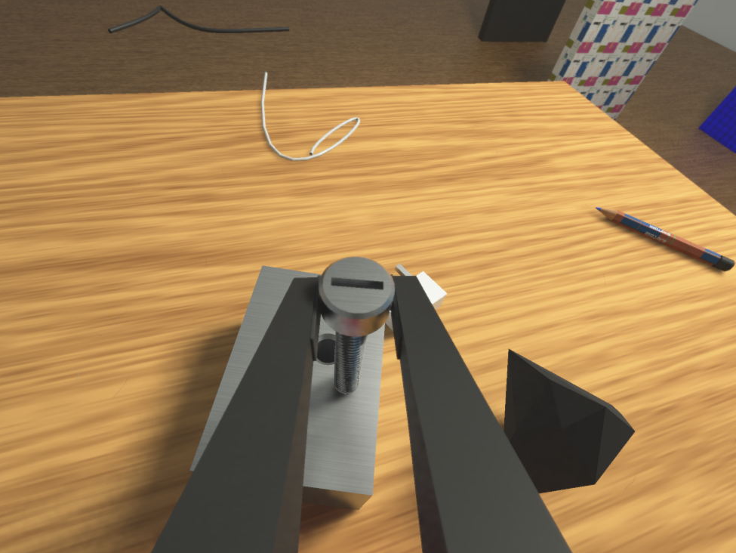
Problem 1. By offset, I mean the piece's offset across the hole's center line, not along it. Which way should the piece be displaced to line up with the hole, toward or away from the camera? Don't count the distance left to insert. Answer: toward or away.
away

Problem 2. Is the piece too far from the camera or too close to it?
Too close to the camera, by 14 mm.

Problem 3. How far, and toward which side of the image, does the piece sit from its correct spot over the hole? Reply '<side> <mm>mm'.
right 9mm

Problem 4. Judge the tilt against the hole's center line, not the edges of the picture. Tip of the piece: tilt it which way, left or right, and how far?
2° to the left

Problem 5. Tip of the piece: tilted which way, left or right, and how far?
2° to the right

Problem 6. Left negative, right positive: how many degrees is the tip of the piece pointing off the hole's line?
2°

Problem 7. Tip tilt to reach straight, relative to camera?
2° toward the camera.
